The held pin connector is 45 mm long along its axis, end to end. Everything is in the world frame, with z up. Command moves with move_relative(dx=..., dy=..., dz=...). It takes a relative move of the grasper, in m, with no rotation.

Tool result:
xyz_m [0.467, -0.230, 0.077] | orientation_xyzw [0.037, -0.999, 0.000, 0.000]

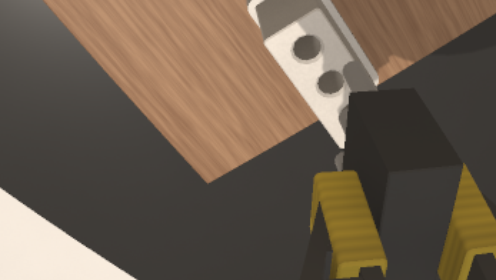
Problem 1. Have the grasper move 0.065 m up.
move_relative(dx=0.000, dy=0.000, dz=0.065)
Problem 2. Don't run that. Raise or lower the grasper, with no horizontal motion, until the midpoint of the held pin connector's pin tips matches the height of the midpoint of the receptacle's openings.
move_relative(dx=0.000, dy=0.000, dz=-0.017)
